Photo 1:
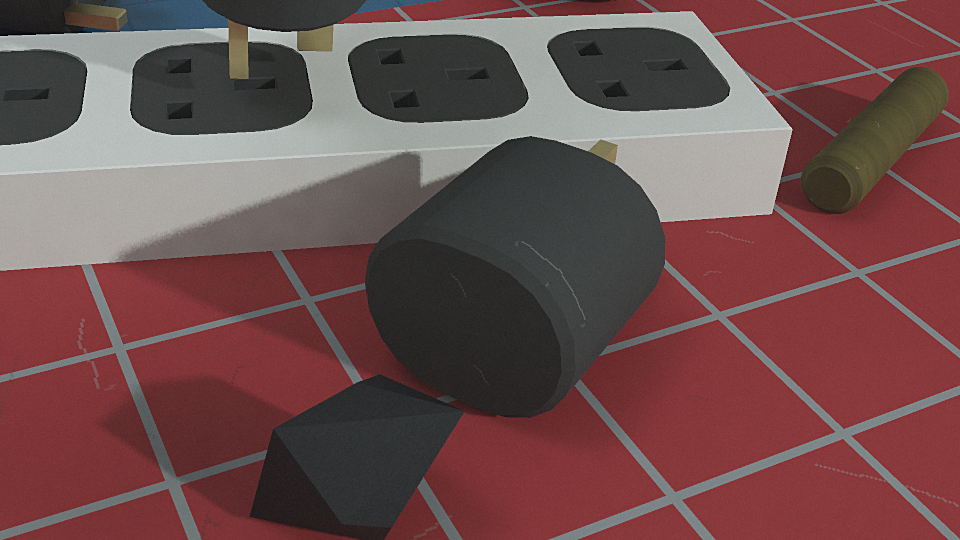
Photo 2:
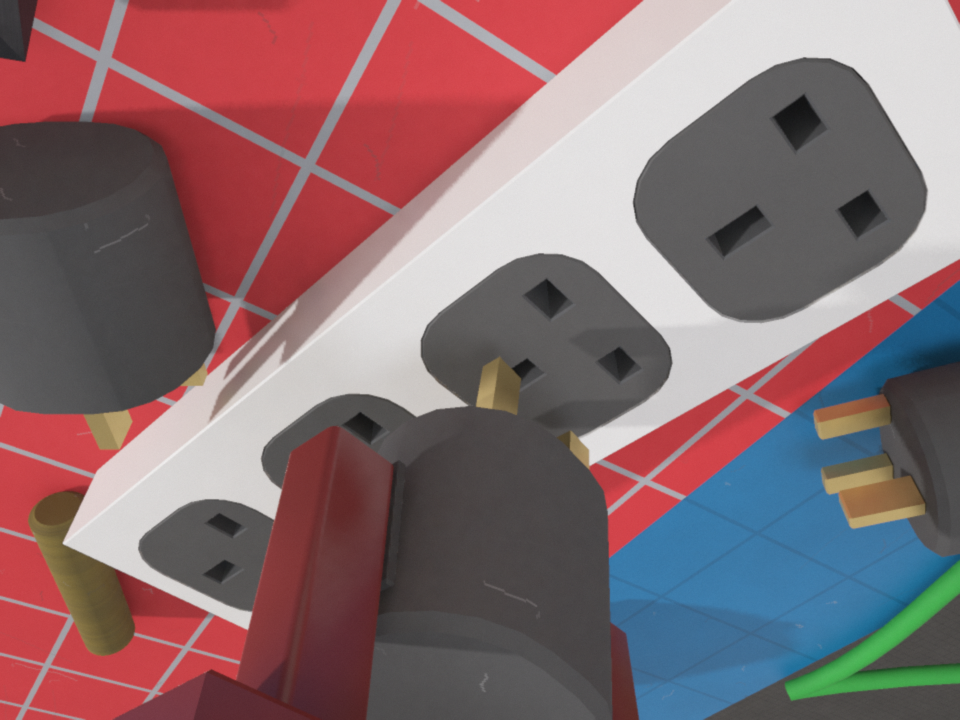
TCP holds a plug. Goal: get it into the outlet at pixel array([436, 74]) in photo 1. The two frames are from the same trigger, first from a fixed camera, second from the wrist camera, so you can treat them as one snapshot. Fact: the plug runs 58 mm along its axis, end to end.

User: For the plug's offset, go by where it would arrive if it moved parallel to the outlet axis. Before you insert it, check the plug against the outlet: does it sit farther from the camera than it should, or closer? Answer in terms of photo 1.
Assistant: Closer
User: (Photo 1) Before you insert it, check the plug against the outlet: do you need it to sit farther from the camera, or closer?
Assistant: Farther
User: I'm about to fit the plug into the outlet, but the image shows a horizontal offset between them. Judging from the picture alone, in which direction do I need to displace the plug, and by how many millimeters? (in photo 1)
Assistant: Right, 36.0 mm.
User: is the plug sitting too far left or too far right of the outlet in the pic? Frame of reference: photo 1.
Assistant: too far left
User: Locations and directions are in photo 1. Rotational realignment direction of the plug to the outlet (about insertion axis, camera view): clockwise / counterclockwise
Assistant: counterclockwise
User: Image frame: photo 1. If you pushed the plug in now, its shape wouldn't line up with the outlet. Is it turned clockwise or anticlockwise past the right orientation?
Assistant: It's turned clockwise past it.
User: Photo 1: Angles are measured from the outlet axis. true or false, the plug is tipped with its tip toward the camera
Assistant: false
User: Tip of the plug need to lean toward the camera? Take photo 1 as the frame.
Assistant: Yes
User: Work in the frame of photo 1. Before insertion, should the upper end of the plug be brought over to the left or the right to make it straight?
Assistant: left
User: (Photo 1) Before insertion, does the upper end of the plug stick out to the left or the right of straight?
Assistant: right
